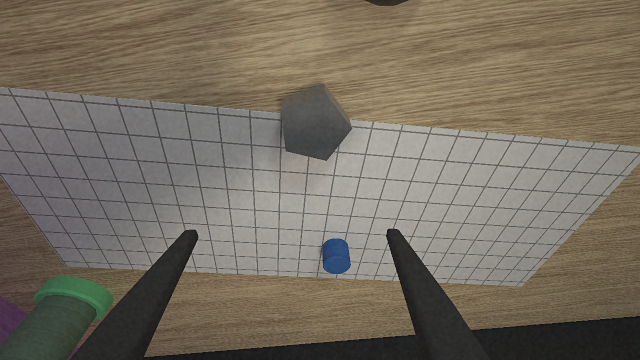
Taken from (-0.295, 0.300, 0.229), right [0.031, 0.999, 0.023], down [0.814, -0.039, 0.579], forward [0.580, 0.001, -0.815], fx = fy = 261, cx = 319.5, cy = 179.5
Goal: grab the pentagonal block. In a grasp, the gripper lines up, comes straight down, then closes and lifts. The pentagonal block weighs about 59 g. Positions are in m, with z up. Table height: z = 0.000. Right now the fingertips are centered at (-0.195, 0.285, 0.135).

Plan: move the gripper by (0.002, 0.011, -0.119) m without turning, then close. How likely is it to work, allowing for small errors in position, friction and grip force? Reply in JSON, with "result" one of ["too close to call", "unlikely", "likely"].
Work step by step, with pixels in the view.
Open fingertips: (259, 134) and (368, 134)
Their height above the table: 0.016 m
Way in: clear.
The fingers overlap it by 0.011 m from their tips.
Width at the pads: 0.051 m
Once gripped, the pads press on it about 20° from head-on.
Weight: about 59 g
Center of mass: (314, 123), 0.009 m horizontally from the middle of where it's gripped
The pads can hold that.
Answer: {"result": "likely"}

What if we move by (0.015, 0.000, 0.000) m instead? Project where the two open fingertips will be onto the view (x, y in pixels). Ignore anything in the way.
(206, 252) and (383, 251)

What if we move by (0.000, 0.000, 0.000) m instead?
(197, 233) and (386, 232)
